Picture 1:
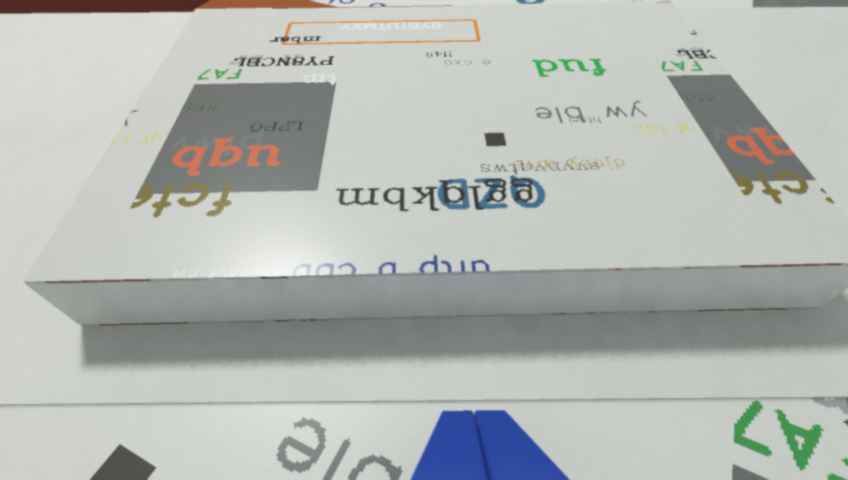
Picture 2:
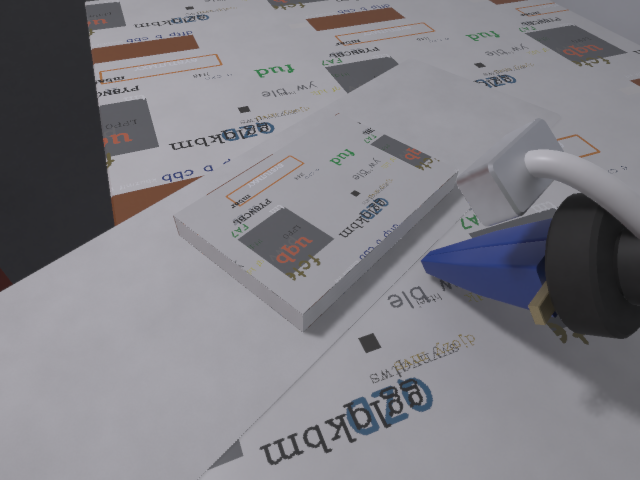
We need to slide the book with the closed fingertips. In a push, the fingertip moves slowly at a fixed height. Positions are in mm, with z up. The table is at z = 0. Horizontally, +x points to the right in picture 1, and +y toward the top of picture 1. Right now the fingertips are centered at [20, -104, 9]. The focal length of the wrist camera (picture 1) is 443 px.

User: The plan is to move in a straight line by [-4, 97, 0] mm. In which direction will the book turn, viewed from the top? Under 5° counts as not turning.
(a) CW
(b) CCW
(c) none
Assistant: c
